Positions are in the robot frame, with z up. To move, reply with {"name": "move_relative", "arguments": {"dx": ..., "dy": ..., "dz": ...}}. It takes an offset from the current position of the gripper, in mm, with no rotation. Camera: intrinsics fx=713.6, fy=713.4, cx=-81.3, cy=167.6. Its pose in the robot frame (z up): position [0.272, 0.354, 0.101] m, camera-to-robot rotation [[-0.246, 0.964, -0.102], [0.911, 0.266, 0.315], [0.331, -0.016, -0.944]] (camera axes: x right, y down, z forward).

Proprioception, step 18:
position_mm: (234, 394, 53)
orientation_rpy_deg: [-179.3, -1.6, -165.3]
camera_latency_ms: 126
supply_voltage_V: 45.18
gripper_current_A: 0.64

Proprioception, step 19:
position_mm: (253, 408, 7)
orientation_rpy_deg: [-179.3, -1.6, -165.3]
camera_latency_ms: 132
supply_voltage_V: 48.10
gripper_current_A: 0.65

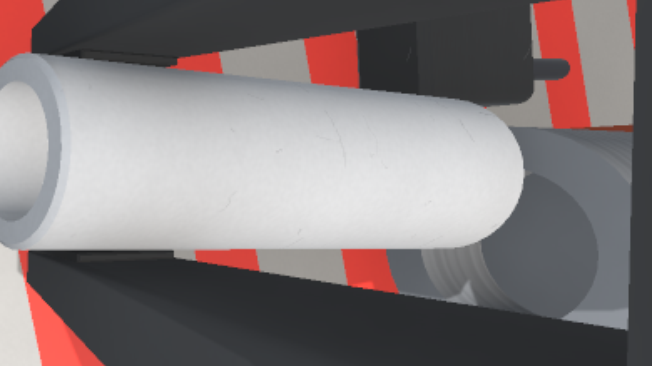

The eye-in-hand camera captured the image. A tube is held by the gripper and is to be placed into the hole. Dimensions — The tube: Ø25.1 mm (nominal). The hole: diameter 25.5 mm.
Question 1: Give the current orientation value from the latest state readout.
[-179.3, -1.6, -165.3]
